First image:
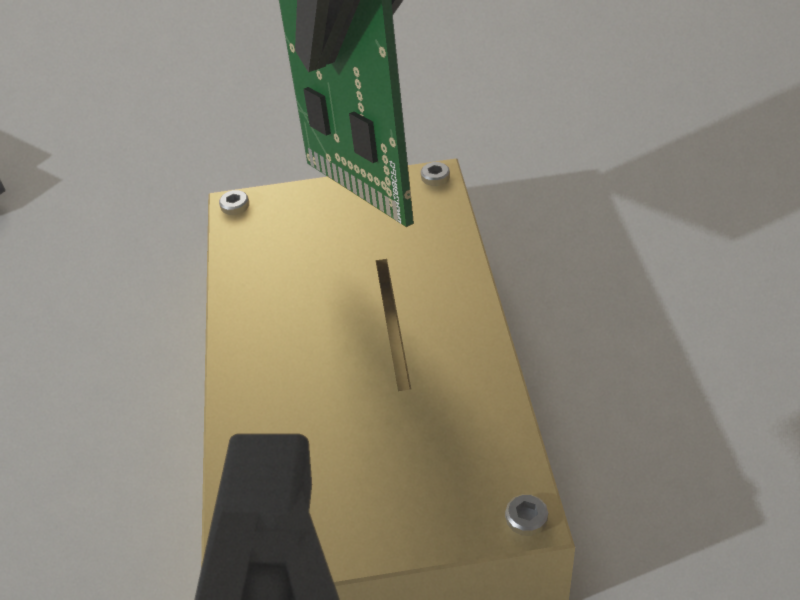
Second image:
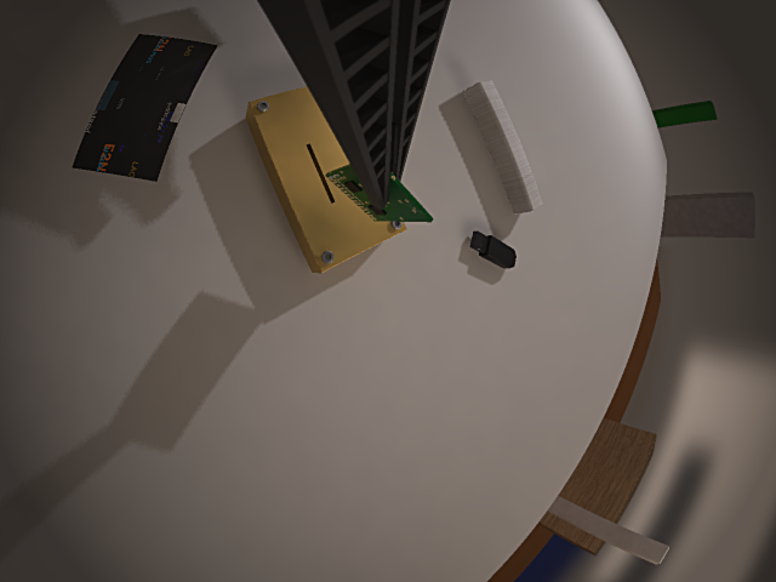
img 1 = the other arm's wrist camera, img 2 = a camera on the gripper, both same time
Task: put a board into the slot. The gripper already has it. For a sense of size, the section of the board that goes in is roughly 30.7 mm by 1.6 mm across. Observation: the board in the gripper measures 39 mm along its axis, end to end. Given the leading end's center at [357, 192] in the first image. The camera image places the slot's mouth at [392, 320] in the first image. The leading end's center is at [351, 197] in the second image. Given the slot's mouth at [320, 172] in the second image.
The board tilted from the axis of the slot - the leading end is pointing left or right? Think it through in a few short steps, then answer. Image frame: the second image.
Leading end at [351, 197]
30 mm back along its center line: [389, 192]
If it were straight, that would be at [385, 179]
The difference has a component of 5.4 px right
At about 2.58 px/mm, that's 5.4 / 2.58 = 2.1 mm
Its tail end leans asin(2.1 / 30) = 4° that way, so its leading end points left
So: Left

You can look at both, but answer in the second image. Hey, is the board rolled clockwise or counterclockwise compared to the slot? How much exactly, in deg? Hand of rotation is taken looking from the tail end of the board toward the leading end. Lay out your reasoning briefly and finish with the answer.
Across its leading end, its midline runs from [325, 174] to [375, 220]
Matched to the slot, that would run from [339, 164] to [363, 230]
So it's rolled about 29° counterclockwise
So: Counterclockwise, 29 deg

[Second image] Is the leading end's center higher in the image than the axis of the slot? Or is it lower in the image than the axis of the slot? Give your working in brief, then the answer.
Leading end at [351, 197], slot at [320, 172]
Gap along the axis ≈ 14.6 mm
Pushed straight in, it lands at [339, 204]
Its miss has a component of 29.6 px down in the image
Scale that way ≈ 2.02 px/mm
Offset = 29.6 / 2.02 = 14.7 mm
So: Lower

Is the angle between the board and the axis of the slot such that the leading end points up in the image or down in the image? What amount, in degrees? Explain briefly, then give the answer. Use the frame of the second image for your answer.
Leading end at [351, 197]
30 mm back along its center line: [389, 192]
If it were straight, that would be at [385, 179]
The difference has a component of 11.2 px down in the image
At about 2.75 px/mm, that's 11.2 / 2.75 = 4.1 mm
Its tail end leans asin(4.1 / 30) = 8° that way, so its leading end points up in the image
So: Up, 8 deg

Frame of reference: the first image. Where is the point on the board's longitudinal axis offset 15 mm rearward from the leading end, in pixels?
[346, 113]

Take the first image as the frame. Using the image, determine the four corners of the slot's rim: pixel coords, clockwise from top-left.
[375, 260], [387, 258], [411, 389], [398, 391]

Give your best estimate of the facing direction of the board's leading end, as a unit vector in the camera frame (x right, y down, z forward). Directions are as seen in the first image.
[0.10, 0.80, 0.59]

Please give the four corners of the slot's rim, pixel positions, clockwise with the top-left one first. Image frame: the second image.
[305, 144], [310, 143], [335, 201], [331, 203]

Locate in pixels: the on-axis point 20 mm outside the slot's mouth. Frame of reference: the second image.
[334, 159]

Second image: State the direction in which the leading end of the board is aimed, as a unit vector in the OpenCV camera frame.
[-0.54, -0.20, 0.82]

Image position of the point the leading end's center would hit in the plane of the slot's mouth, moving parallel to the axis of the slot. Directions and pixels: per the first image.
[365, 254]
